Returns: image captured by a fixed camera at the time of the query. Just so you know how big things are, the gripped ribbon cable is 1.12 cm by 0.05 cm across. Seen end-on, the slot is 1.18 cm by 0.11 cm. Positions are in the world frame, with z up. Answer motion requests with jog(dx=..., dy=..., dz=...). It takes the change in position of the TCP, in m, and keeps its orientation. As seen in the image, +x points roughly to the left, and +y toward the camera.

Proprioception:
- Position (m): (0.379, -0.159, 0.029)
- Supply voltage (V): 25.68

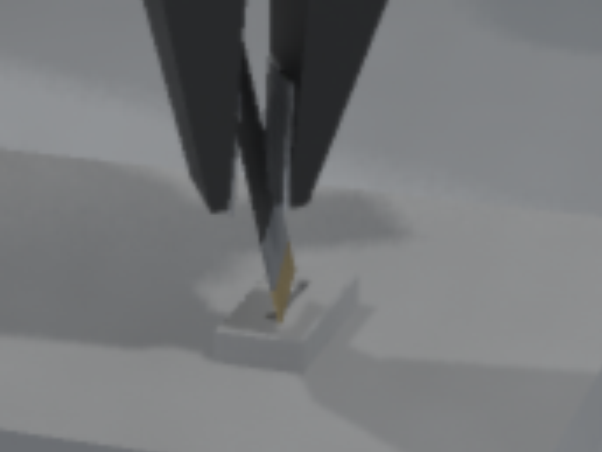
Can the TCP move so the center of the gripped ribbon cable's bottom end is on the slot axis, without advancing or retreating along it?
jog(dx=-0.001, dy=-0.005, dz=0.000)
